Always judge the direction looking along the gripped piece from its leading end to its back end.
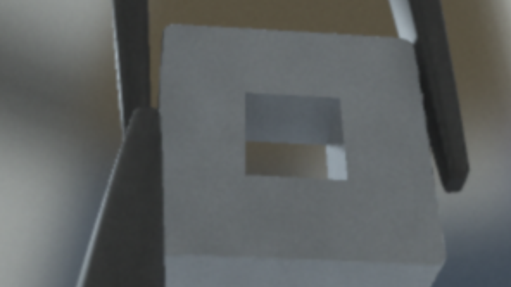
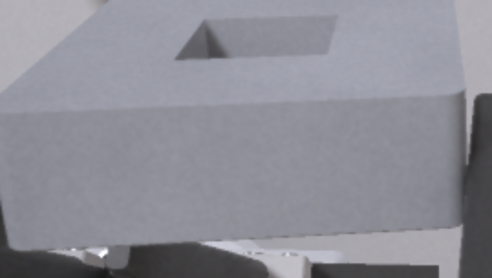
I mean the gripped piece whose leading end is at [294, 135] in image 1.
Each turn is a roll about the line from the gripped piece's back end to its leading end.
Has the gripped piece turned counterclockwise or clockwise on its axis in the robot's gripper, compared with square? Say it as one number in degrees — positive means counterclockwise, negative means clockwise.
-4
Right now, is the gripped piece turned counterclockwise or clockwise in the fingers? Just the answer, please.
clockwise
